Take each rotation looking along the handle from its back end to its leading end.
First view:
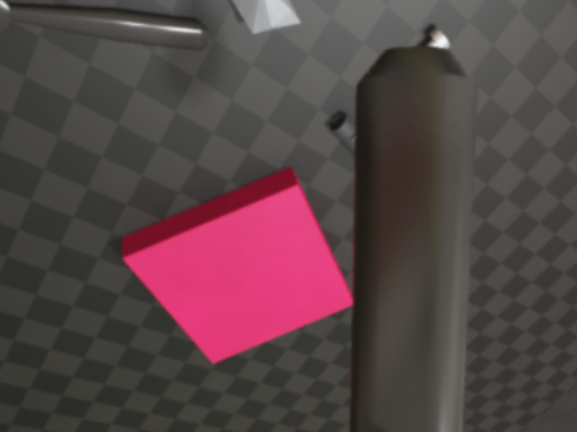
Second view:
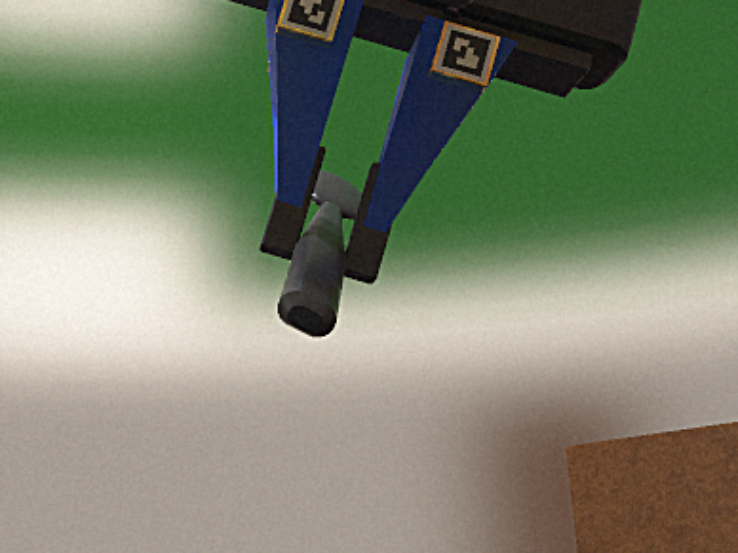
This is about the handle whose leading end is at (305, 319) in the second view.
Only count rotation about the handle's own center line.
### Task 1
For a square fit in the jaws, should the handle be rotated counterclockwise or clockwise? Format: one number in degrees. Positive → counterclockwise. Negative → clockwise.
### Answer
-11

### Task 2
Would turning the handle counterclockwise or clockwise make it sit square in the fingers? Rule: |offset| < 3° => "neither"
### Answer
clockwise

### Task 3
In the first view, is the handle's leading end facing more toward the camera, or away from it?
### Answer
away
